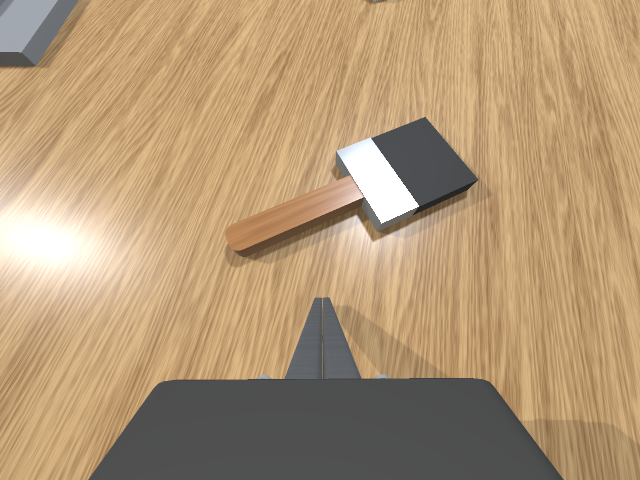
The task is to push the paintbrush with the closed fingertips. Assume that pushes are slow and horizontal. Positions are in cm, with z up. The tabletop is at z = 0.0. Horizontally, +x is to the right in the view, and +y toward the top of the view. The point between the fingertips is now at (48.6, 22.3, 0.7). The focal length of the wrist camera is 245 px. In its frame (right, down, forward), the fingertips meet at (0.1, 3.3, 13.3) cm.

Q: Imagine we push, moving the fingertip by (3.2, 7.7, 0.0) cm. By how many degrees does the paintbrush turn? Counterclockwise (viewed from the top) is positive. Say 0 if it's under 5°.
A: 0

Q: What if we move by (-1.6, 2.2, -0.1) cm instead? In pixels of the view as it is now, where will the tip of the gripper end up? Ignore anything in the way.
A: (293, 262)

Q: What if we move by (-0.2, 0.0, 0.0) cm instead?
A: (317, 300)

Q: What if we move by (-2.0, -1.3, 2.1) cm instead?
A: (276, 322)

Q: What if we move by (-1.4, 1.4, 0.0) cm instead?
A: (297, 274)

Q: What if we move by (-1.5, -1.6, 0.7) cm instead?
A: (292, 331)
